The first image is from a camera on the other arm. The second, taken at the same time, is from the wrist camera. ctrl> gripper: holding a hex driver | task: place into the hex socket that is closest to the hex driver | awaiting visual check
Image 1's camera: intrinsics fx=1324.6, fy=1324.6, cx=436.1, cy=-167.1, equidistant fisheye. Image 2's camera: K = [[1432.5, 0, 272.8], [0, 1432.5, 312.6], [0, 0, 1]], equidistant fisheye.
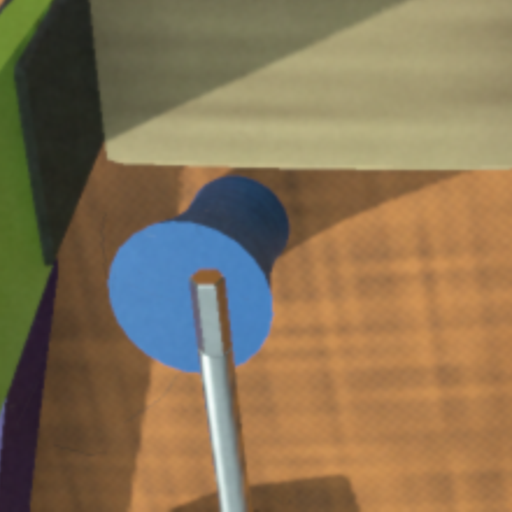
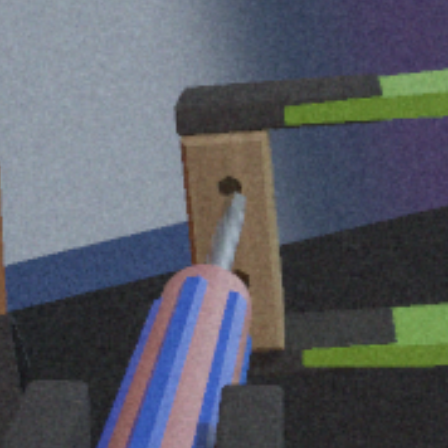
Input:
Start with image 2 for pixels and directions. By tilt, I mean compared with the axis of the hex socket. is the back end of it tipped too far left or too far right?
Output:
left
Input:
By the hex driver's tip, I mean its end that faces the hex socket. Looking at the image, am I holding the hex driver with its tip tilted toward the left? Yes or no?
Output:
No
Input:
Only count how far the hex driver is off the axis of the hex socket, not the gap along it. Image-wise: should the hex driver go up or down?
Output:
Down
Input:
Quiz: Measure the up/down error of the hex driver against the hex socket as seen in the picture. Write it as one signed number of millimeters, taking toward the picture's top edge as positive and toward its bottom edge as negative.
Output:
+1.7 mm
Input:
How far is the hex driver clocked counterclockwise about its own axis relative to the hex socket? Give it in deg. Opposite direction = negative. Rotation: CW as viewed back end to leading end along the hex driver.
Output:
-5
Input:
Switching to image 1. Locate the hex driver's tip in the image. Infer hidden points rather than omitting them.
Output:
[206, 276]
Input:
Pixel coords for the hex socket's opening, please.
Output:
[211, 135]
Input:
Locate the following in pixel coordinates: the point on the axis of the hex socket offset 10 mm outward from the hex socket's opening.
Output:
[218, 215]
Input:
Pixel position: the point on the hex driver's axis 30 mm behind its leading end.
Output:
[230, 467]
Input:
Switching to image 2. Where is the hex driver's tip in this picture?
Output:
[235, 202]
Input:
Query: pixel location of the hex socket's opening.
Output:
[229, 188]
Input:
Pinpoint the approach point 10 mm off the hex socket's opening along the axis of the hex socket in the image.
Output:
[227, 202]
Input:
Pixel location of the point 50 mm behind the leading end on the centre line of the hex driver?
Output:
[209, 297]
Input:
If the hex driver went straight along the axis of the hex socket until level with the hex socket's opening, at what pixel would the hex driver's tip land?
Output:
[238, 179]
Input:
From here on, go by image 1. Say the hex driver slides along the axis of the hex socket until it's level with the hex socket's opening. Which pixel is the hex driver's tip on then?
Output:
[194, 143]
